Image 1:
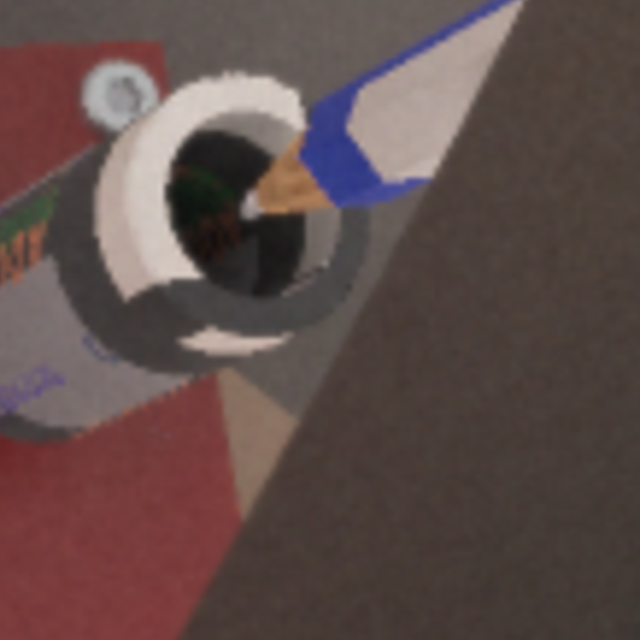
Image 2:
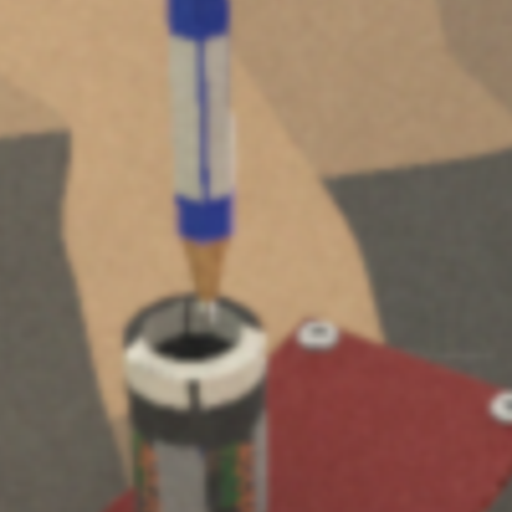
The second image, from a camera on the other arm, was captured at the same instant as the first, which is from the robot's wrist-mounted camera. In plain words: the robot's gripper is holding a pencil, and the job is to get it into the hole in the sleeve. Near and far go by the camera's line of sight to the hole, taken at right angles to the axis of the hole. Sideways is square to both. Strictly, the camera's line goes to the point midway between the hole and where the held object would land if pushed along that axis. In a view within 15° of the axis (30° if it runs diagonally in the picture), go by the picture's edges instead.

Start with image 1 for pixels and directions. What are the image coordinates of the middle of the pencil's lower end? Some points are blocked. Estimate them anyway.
(245, 209)
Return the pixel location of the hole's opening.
(254, 203)
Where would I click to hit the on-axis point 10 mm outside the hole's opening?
(324, 164)
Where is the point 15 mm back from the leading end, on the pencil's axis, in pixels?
(351, 152)
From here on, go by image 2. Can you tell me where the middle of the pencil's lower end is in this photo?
(208, 322)
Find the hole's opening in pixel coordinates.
(193, 332)
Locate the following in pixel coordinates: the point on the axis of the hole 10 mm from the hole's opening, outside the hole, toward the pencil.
(189, 271)
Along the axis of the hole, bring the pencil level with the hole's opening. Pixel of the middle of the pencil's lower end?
(208, 333)
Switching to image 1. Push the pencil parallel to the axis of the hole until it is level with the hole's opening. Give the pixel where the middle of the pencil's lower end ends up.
(232, 217)
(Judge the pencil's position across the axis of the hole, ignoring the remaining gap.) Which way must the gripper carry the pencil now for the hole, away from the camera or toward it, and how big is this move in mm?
Away from the camera, 2.1 mm.
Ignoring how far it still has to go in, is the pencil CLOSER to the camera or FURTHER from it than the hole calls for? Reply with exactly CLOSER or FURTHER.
CLOSER
